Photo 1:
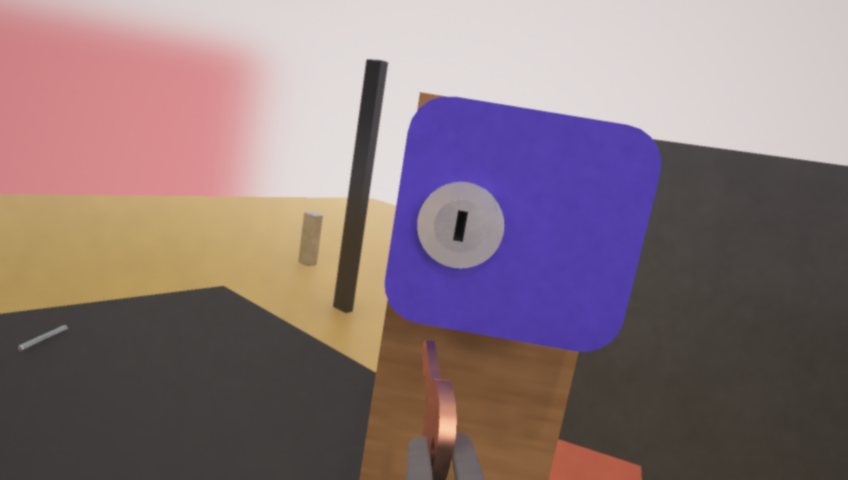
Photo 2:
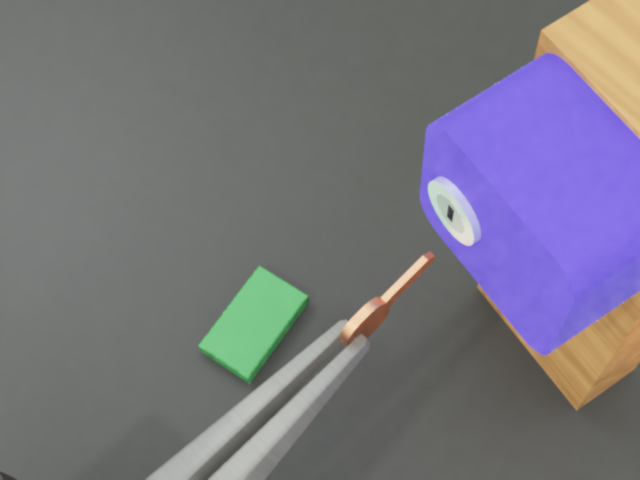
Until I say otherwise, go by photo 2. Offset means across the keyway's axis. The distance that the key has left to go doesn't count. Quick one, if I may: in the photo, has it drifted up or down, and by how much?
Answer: Down, 7.8 mm

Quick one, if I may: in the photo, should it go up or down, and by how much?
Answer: Up, 7.8 mm

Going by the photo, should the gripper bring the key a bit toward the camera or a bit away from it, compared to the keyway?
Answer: A bit toward the camera, 32.8 mm.

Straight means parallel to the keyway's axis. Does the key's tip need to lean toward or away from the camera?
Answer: It needs to lean away from the camera.

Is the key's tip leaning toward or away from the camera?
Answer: It's leaning toward the camera.

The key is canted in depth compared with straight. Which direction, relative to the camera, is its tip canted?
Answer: Toward the camera

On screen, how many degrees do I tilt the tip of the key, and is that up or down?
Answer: 12°, down
